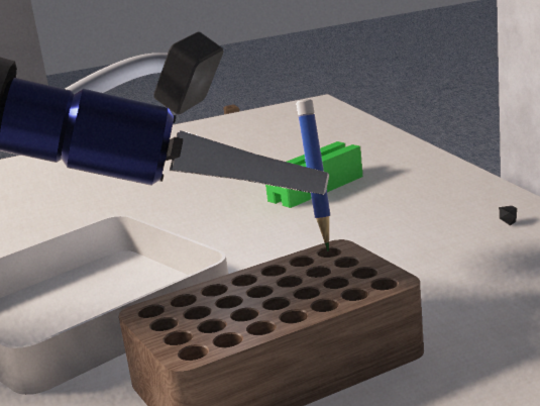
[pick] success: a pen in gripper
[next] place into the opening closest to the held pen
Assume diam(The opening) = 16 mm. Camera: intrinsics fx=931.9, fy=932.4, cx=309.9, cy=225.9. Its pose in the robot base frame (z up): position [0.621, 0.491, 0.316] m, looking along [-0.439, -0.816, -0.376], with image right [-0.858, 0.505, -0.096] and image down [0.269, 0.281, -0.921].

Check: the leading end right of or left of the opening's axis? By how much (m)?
left, 0.0008 m
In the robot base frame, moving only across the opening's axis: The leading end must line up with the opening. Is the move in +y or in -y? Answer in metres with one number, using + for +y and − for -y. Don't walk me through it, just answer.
-0.0009
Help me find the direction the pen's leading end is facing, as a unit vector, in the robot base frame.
[0.09, 0.29, -0.95]
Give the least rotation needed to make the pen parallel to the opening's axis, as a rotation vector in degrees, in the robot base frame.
[-17, 5, 0]
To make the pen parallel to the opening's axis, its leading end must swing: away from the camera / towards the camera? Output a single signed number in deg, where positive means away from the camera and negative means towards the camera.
17.1
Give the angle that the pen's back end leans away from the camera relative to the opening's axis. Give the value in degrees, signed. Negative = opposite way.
17.1
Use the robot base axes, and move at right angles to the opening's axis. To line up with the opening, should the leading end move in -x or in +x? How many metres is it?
-x, 0.0015 m
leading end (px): (328, 250)
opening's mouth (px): (329, 252)
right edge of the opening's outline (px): (341, 250)
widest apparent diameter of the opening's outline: 24 px
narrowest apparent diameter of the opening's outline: 10 px
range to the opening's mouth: 62.1 cm
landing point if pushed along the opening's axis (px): (328, 253)
